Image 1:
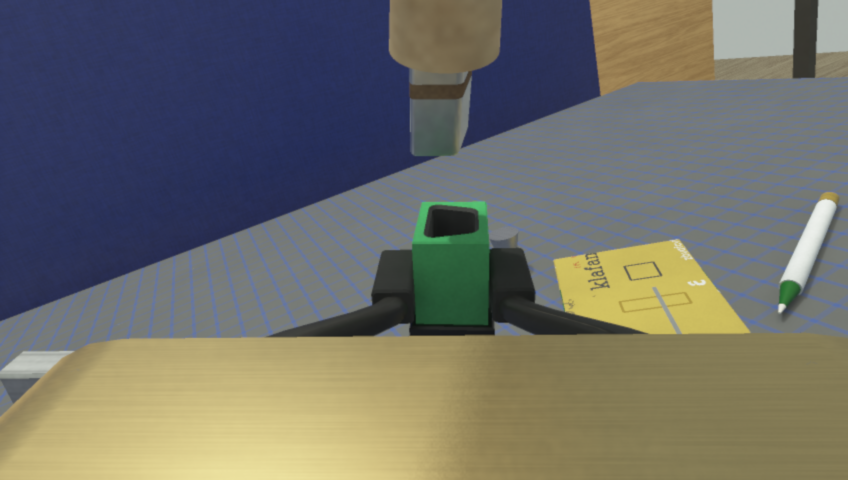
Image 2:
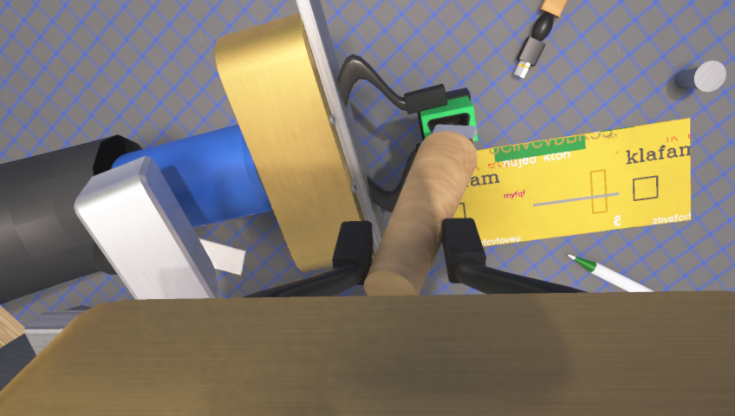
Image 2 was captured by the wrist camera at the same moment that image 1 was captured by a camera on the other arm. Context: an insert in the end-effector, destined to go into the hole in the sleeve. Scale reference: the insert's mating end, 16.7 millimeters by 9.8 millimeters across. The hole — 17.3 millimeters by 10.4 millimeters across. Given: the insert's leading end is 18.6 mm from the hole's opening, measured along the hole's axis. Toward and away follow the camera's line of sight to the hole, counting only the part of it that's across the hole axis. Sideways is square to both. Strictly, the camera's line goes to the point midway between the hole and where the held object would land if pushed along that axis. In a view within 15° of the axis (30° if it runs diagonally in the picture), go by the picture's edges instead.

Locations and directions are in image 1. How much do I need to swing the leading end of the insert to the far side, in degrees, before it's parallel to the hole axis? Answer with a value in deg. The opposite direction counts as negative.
-17
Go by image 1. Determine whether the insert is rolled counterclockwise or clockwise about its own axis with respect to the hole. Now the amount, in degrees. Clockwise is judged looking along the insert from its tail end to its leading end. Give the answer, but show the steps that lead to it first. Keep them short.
Across its leading end, its midline runs from [420, 135] to [462, 141]
Matched to the hole, that would run from [419, 137] to [462, 139]
So it's rolled about 9° clockwise
Answer: Clockwise, 9°
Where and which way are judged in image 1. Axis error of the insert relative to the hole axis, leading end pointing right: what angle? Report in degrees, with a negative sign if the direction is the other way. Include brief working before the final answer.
Leading end at [441, 138]
20 mm back along its center line: [444, 45]
If it were straight, that would be at [438, 38]
The difference has a component of 5.8 px right
At about 5.21 px/mm, that's 5.8 / 5.21 = 1.1 mm
Its tail end leans asin(1.1 / 20) = 3° that way, so its leading end points left
Answer: -3
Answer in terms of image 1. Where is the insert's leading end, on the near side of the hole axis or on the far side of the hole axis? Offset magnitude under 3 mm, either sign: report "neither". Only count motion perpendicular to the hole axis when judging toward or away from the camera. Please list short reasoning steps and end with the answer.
Image 1: leading end at [441, 138], hole at [452, 219]
Image 2: leading end at [456, 136], hole at [449, 128]
Let g be the gap along the axis, d the offset away from image 1's camera, and s the offset to the right in image 1
s ≈ -2.1 mm
In image 1 it looks 17.5 mm out along the axis: 0.92 g + 0.4 d = 17.5
In image 2 it looks 1.4 mm across the axis (right is positive): 0.99 d - 0.15 s = 1.4
Solving: g = 18.5 mm, d = 1.1 mm
Answer: neither
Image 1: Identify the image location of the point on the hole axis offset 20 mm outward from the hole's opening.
[450, 133]
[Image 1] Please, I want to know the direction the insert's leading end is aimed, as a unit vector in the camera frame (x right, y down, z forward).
[-0.01, 0.73, 0.68]
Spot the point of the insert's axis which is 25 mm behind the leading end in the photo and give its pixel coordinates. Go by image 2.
[444, 163]
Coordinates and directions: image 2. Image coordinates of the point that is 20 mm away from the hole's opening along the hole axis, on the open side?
[454, 142]
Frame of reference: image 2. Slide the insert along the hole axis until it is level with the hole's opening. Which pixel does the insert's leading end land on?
[451, 123]
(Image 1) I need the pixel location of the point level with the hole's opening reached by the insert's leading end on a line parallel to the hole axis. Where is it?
[443, 218]
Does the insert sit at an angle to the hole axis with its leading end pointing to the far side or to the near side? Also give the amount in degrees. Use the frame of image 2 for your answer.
Near side, 1°
